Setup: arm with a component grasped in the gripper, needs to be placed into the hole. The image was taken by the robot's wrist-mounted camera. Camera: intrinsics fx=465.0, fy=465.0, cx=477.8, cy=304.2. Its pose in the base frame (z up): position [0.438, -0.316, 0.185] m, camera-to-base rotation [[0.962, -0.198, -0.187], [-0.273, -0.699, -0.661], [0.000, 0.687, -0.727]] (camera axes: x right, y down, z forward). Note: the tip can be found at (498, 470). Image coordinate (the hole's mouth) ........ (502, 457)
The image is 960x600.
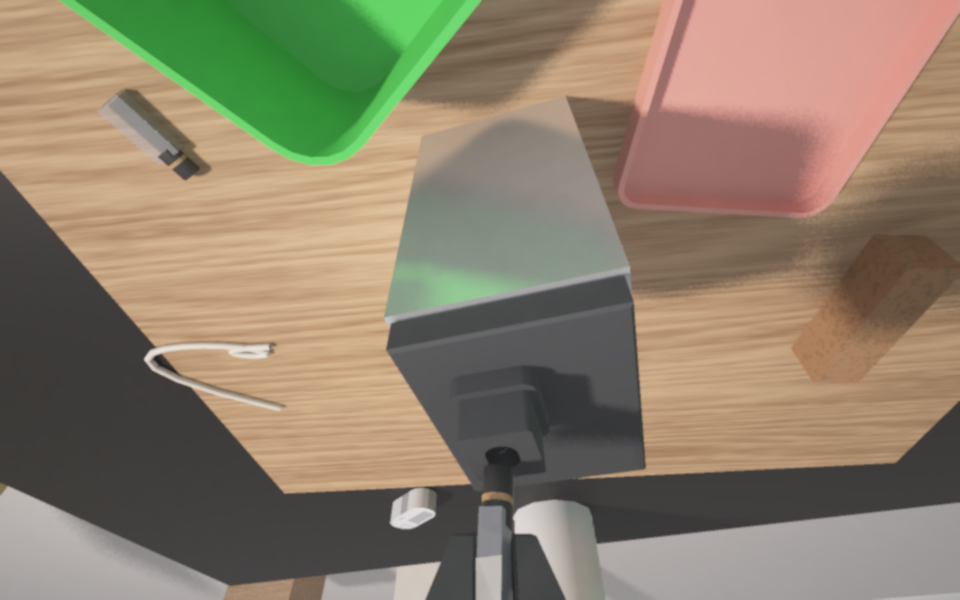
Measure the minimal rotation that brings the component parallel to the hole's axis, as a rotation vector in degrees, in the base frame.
[-8, 5, 0]
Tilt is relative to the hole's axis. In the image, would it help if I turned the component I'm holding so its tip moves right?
No
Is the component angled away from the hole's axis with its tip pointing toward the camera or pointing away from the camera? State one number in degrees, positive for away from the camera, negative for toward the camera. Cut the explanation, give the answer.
-8.5
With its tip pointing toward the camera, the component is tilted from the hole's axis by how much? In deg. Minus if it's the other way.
8.5
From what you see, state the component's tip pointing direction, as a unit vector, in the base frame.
[0.09, 0.13, -0.99]
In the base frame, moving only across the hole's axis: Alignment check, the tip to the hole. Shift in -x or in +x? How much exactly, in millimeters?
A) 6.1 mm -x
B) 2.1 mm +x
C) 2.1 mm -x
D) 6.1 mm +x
B
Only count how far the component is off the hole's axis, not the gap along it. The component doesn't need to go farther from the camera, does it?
No, it doesn't.
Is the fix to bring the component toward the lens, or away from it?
Toward the lens, 4.4 mm.
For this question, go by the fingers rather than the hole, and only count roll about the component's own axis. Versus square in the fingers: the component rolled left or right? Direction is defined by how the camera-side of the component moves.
Left
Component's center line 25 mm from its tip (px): (496, 594)
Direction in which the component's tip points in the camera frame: [0.05, -0.79, 0.62]
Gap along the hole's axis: 0.8 mm
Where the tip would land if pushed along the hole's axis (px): (498, 467)
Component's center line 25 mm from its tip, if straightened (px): (502, 590)
